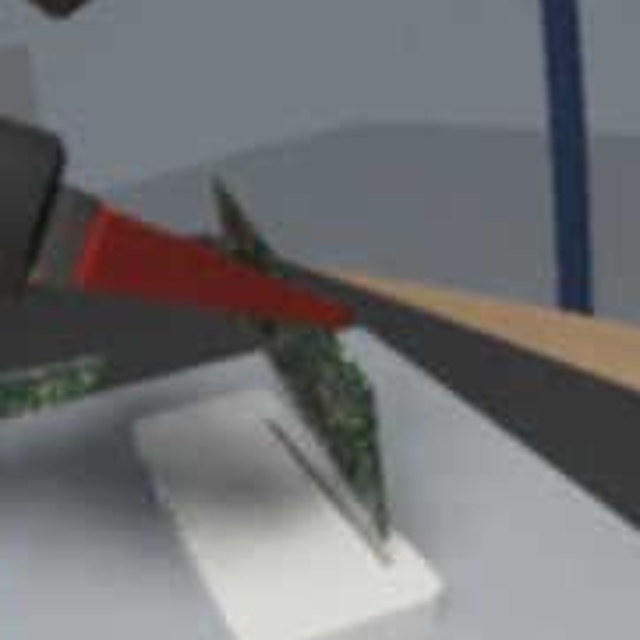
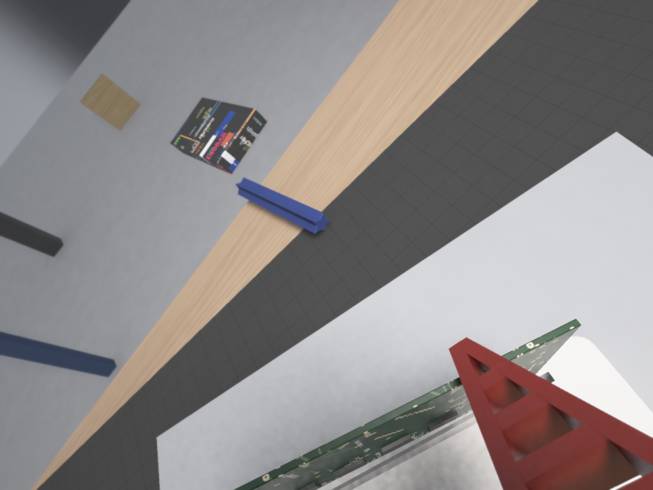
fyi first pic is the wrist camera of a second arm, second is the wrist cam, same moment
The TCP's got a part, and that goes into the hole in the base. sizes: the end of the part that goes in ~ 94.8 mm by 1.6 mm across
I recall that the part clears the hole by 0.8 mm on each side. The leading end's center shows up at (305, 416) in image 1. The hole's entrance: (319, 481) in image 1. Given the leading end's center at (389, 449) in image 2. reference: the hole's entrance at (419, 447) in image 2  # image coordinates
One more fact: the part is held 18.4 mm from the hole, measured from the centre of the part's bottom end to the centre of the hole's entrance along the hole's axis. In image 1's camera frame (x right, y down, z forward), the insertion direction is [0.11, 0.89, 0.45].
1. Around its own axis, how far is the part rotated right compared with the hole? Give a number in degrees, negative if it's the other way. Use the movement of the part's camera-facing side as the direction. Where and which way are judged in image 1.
2
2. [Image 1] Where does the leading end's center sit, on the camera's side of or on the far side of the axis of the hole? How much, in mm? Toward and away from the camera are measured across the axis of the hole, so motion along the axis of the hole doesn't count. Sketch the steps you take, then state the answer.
Image 1: leading end at (305, 416), hole at (319, 481)
Image 2: leading end at (389, 449), hole at (419, 447)
Let g be the gap along the axis, d the offset away from image 1's camera, and s the offset to the right in image 1
s ≈ -1.2 mm
In image 1 it looks 17.7 mm out along the axis: 0.88 g + 0.47 d = 17.7
In image 2 it looks 8.8 mm out along the axis: 0.35 g + 0.9 d + 0.28 s = 8.8
Solving: g = 18.5 mm, d = 2.9 mm
=> 2.9 mm to the far side
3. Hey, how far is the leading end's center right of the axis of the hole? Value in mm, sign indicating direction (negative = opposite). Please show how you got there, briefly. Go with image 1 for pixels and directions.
Leading end at (305, 416), hole at (319, 481)
Gap along the axis ≈ 18.4 mm
Pushed straight in, it lands at (314, 476)
Its miss has a component of 4.4 px left
Scale that way ≈ 3.67 px/mm
Offset = 4.4 / 3.67 = 1.2 mm
=> -1.2
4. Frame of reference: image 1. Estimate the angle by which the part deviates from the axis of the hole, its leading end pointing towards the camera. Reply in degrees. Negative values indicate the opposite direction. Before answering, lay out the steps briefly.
If it were straight, the part would be seen about 66° from end-on
It's seen about 45° from end-on
Its rear end leans 66 - 45 = 21° towards the camera, so its leading end points away from the camera
=> -21
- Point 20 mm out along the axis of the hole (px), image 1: (309, 415)
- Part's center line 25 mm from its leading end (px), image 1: (293, 346)
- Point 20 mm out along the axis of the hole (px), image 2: (395, 443)
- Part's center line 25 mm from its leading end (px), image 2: (383, 439)
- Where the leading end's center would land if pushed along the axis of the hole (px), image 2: (411, 452)
